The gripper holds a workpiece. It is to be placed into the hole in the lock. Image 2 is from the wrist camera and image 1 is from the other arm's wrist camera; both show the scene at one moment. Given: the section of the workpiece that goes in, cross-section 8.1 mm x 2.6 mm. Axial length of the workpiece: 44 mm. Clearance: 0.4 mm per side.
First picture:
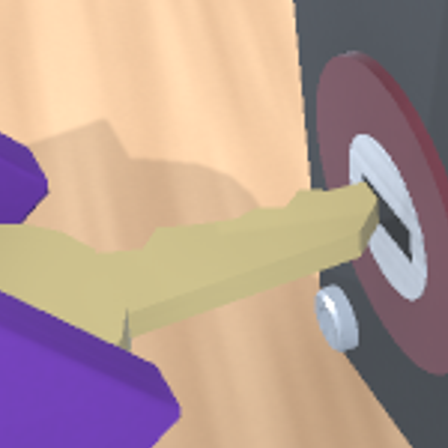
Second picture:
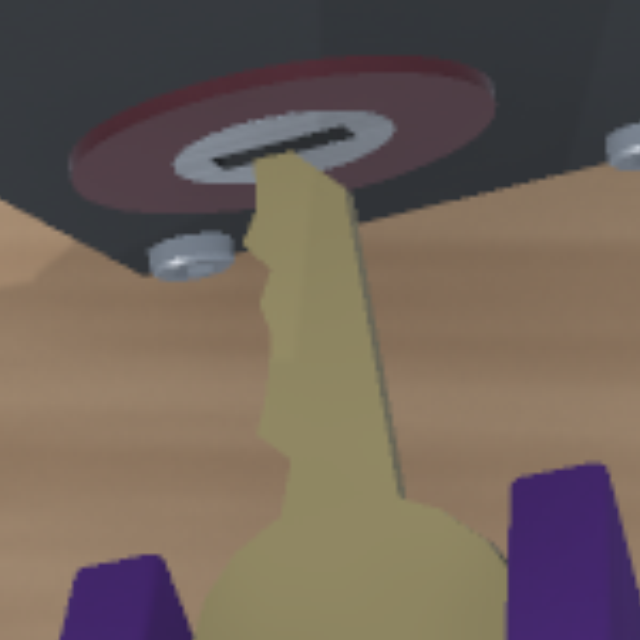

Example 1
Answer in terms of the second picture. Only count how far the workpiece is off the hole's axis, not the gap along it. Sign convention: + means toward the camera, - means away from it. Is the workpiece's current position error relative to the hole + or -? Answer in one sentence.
The error is +.

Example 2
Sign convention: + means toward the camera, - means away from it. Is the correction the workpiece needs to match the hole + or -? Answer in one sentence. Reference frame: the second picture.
The correction is -.

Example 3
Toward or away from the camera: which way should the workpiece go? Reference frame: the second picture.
Away from the camera
